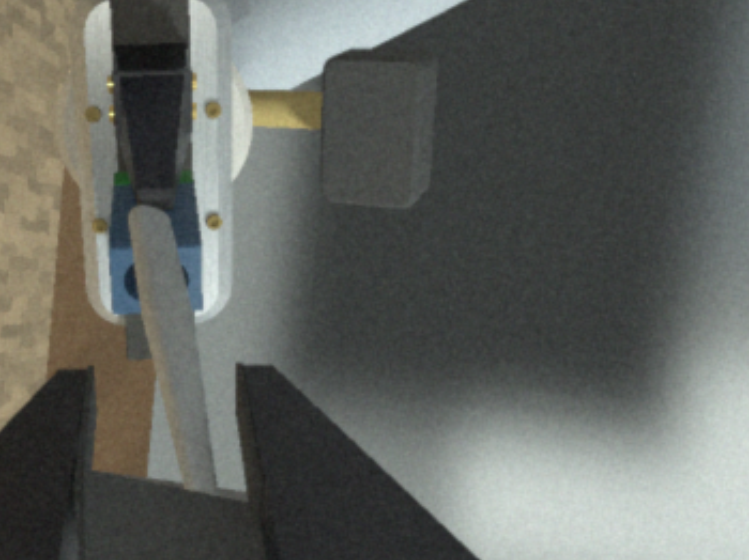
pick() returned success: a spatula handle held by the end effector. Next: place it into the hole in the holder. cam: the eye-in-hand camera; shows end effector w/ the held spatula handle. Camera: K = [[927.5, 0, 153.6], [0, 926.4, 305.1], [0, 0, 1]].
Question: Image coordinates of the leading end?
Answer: [147, 213]
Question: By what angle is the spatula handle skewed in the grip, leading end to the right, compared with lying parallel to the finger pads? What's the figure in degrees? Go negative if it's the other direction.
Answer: -4
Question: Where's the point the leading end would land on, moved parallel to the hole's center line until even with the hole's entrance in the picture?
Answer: [147, 212]
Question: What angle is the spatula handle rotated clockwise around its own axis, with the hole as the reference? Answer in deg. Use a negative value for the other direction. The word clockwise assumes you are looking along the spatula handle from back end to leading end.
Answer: 19
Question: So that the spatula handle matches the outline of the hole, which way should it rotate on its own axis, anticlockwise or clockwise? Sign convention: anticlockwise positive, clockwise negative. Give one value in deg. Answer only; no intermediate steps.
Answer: 19
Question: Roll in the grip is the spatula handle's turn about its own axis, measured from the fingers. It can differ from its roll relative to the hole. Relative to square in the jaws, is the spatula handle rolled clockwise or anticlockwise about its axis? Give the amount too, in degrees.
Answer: 19° clockwise
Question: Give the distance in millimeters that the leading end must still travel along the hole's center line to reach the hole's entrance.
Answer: 0.3 mm
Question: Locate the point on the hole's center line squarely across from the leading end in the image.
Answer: [156, 281]
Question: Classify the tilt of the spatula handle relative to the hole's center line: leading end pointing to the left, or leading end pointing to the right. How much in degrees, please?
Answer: 4° left
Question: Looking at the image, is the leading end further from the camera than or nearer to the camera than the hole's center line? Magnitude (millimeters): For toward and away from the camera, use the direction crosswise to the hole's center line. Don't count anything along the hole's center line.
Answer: 16.0 mm nearer
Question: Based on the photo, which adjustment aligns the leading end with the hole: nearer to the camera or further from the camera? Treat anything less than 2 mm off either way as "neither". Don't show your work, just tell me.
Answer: further
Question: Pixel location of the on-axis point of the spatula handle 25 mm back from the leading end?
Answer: [157, 263]
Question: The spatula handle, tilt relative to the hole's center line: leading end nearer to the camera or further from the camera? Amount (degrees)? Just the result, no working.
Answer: 2° further
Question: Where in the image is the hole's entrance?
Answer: [156, 280]
